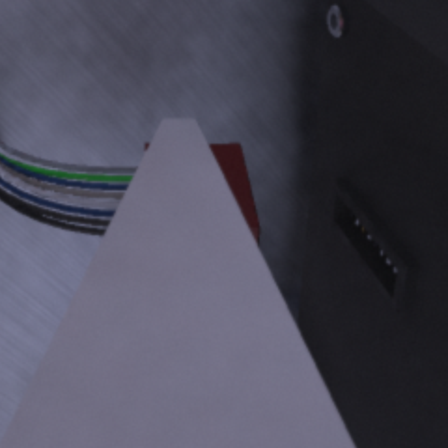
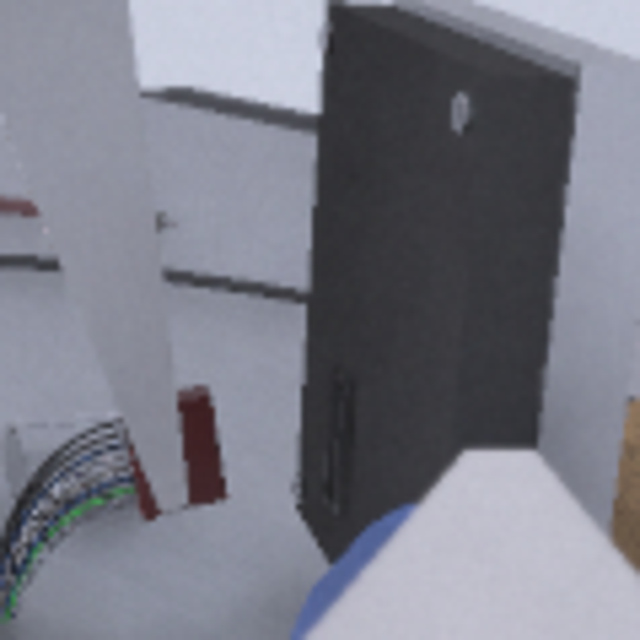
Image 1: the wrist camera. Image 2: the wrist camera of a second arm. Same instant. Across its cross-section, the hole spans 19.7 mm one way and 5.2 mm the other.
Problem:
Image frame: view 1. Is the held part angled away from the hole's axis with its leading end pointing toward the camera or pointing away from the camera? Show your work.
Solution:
If it were straight, the held part would be seen about 72° from end-on
It's seen about 82° from end-on
Its back end leans 82 - 72 = 10° away from the camera, so its leading end points toward the camera
Answer: Toward

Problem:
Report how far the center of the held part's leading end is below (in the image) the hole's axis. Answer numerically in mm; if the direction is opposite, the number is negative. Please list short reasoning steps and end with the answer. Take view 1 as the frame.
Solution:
Leading end at [249, 194], hole at [363, 242]
Gap along the axis ≈ 17.1 mm
Pushed straight in, it lands at [360, 177]
Its miss has a component of 65.2 px up in the image
Scale that way ≈ 6.84 px/mm
Offset = 65.2 / 6.84 = 9.5 mm
Answer: -9.5

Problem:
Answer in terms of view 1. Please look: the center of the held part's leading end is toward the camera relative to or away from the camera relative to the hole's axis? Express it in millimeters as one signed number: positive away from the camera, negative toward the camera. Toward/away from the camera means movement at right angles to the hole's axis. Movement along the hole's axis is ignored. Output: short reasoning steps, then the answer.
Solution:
View 1: leading end at [249, 194], hole at [363, 242]
View 2: leading end at [217, 442], hole at [333, 442]
Let g be the gap along the axis, d the offset away from view 1's camera, and s the offset downward in view 1
s ≈ -9.5 mm
In view 1 it looks 14.0 mm out along the axis: 0.91 g + 0.41 d + 0.02 s = 14.0
In view 2 it looks 0.1 mm across the axis (down is positive): 0.94 d - 0.35 s = 0.1
Solving: g = 17.1 mm, d = -3.4 mm
Answer: -3.4

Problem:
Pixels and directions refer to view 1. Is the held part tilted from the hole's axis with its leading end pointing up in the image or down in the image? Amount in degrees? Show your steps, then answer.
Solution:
Leading end at [249, 194]
10 mm back along its center line: [179, 198]
If it were straight, that would be at [182, 205]
The difference has a component of 7.9 px up in the image
At about 7.12 px/mm, that's 7.9 / 7.12 = 1.1 mm
Its back end leans asin(1.1 / 10) = 6° that way, so its leading end points down in the image
Answer: Down, 6°

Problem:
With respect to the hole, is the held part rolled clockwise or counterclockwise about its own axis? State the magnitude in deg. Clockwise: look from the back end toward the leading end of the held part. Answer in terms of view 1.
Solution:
Clockwise, 5°

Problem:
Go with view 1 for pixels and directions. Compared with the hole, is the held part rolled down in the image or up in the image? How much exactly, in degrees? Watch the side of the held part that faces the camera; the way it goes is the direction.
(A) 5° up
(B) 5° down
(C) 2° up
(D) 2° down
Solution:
B
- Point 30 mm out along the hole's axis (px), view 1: [168, 277]
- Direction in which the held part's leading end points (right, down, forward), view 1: [1.00, -0.05, 0.03]
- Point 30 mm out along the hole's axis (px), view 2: [147, 442]
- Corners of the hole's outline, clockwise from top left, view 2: [333, 378], [341, 387], [332, 505], [325, 494]
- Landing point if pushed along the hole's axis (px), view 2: [318, 442]
